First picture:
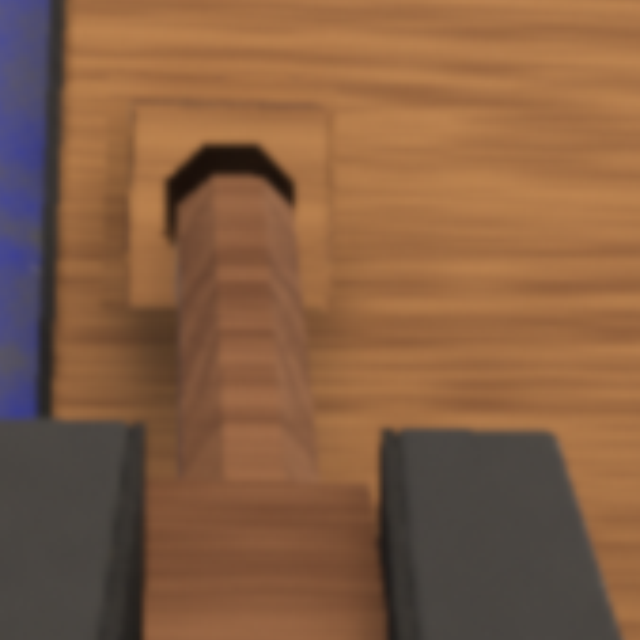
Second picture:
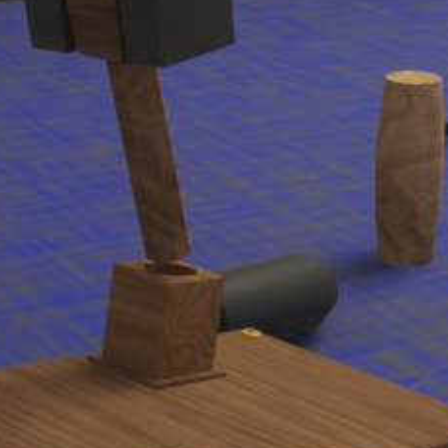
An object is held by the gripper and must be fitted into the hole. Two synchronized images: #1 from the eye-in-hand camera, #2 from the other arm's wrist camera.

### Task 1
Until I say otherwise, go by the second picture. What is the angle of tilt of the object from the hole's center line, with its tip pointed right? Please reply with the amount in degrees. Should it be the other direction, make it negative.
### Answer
16
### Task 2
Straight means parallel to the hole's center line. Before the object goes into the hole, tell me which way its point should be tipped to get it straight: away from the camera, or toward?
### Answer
Toward
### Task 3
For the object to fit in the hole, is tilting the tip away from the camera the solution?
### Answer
No
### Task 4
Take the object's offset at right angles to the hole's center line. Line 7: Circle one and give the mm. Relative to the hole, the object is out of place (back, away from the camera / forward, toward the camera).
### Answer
Forward, toward the camera, 1 mm
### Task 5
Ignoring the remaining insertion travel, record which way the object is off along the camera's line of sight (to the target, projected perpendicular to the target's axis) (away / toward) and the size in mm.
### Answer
Toward, 1 mm
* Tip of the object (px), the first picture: x=235, y=228
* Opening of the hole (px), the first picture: x=229, y=209
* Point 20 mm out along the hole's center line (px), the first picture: x=241, y=230
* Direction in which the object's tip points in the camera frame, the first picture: [-0.04, -0.32, 0.95]
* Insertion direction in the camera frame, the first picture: [-0.06, 0.08, 0.99]
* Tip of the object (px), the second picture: x=168, y=251
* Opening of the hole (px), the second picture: x=169, y=268
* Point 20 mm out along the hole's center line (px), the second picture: x=182, y=170
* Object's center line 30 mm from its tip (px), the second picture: x=141, y=114
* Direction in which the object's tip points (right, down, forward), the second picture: [0.14, 0.89, 0.44]
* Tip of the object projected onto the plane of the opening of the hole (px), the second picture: x=166, y=269
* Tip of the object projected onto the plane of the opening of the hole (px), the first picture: x=233, y=224
